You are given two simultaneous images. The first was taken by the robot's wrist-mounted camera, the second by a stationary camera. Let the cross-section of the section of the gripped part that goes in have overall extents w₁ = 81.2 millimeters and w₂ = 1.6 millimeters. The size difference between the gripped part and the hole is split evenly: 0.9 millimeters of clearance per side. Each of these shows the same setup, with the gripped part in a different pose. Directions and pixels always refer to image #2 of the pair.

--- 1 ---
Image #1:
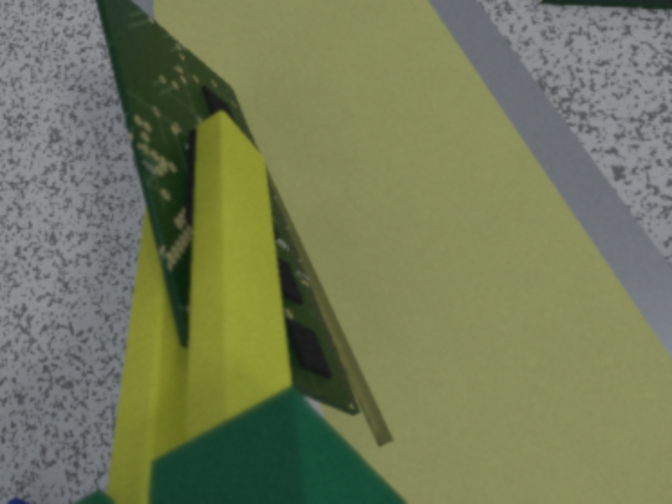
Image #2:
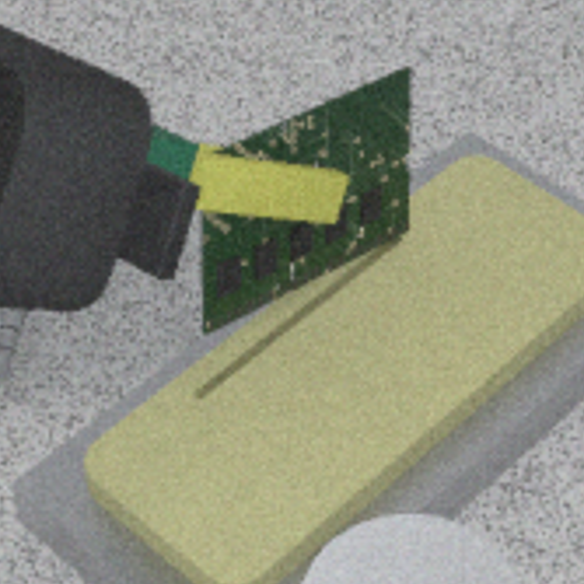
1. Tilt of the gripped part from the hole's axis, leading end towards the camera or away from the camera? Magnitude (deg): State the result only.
17° towards

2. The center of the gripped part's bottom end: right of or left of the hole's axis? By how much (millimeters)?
3 mm right

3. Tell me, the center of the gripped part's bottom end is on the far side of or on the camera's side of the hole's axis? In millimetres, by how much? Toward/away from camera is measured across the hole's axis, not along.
2 mm to the far side

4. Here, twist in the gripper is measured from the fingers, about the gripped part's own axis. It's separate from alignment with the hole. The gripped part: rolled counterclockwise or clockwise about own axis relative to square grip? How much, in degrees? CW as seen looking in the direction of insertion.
0°

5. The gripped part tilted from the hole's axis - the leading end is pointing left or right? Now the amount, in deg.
2° left
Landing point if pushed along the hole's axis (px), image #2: (311, 309)

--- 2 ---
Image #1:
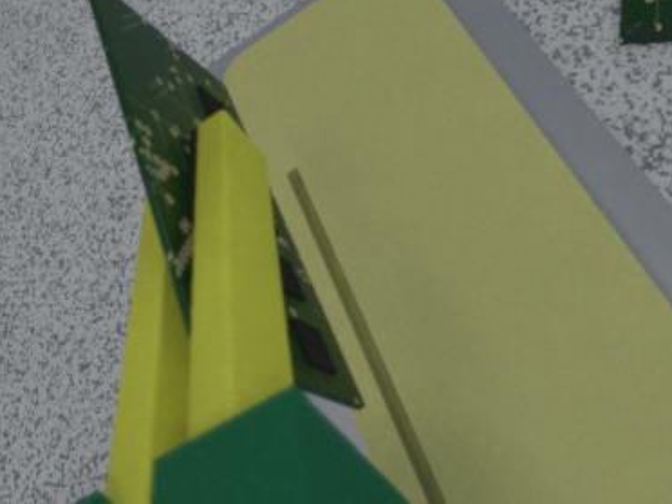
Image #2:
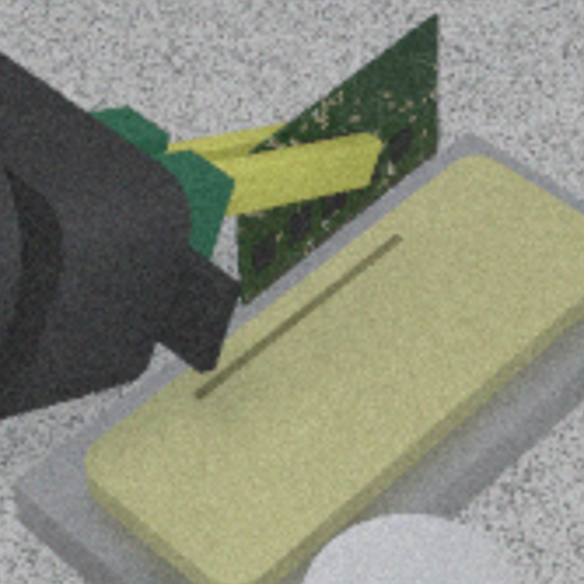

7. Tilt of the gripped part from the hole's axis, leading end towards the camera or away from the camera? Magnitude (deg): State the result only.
0°

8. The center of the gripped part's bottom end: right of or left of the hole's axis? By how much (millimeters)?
12 mm right

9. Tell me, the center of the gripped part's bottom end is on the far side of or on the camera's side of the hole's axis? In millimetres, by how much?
12 mm to the far side

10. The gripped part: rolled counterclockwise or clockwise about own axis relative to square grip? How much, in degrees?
1° counterclockwise

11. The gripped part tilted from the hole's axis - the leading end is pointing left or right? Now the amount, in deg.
0°
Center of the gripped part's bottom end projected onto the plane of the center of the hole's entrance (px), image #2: (344, 280)
